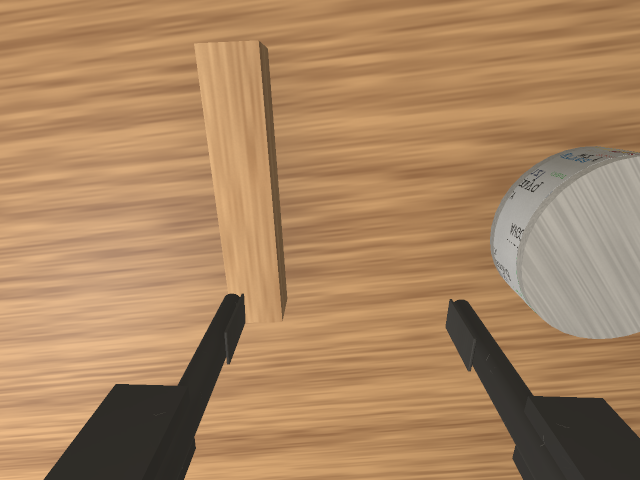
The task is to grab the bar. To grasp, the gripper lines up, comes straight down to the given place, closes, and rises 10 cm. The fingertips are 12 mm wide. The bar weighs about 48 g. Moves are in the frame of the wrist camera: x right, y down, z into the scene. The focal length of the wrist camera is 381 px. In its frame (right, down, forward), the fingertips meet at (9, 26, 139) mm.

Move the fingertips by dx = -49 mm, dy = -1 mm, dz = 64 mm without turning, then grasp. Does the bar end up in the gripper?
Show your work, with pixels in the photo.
Open fingertips: (177, 284) and (315, 288)
Their height above the table: 8 mm
Way in: clear.
The fingers overlap it by 16 mm from their tips.
Width at the pads: 25 mm
Once gripped, the pads press on it head-on.
Weight: about 48 g
Center of mass: (249, 193), 52 mm horizontally from the middle of where it's gripped
The pads can hold that.
Answer: Yes.

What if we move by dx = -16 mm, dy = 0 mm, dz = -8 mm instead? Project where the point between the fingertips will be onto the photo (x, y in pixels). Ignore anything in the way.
(300, 314)

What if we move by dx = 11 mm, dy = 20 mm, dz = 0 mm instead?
(376, 366)
